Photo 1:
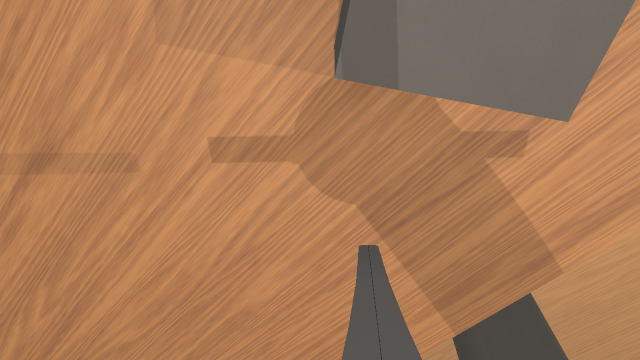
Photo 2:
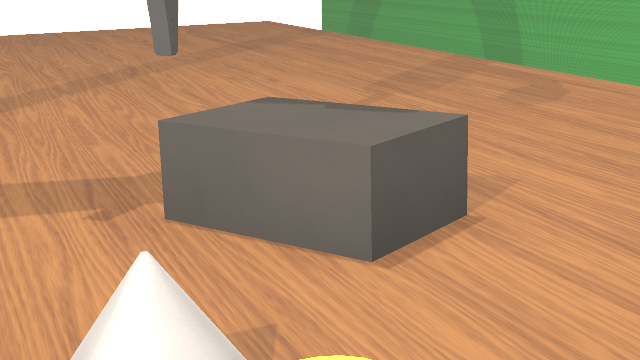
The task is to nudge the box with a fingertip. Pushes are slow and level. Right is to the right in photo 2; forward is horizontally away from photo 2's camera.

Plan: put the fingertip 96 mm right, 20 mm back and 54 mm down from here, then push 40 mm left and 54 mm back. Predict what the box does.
It slides, and turns counterclockwise by about 35° (seen from above).
